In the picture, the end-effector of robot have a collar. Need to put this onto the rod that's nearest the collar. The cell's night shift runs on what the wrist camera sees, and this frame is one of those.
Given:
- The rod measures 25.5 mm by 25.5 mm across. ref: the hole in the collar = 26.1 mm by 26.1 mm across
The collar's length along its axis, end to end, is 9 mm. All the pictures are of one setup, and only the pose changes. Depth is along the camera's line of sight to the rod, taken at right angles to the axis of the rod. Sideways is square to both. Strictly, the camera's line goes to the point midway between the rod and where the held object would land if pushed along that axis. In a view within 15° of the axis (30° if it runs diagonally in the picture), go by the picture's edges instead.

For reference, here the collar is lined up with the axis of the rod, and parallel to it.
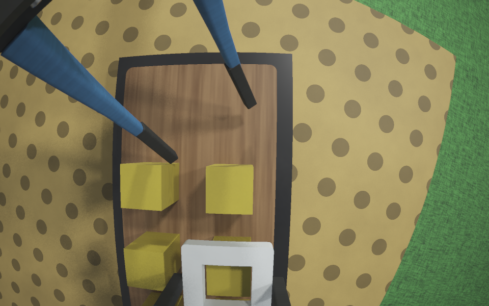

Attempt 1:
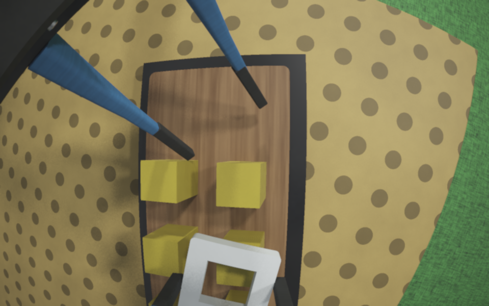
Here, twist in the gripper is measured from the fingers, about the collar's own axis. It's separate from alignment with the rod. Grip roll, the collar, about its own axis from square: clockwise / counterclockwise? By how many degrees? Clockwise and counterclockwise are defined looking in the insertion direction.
12° clockwise
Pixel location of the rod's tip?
[236, 267]
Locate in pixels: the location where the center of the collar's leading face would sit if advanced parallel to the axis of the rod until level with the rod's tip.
[233, 270]

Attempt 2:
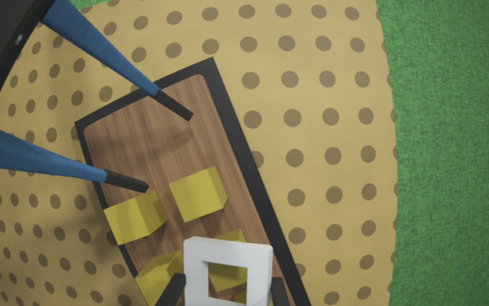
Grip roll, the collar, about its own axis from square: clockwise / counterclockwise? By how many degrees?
1° clockwise
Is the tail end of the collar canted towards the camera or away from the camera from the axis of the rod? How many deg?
1° towards
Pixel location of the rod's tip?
[227, 269]
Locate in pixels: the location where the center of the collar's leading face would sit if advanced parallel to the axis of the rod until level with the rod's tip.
[231, 267]
